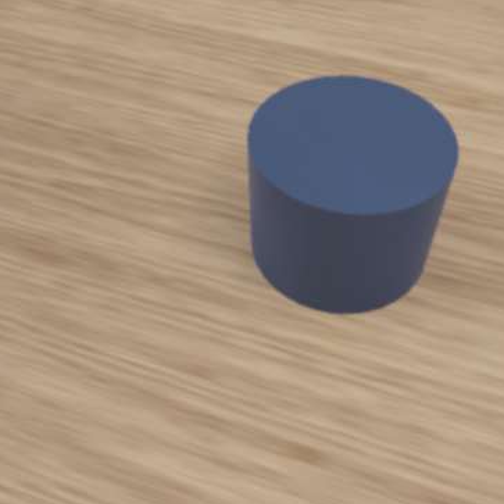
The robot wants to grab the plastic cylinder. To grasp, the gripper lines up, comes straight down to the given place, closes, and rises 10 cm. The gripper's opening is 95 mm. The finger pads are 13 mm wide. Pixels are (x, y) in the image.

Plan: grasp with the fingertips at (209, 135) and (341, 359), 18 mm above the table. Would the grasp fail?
Yes
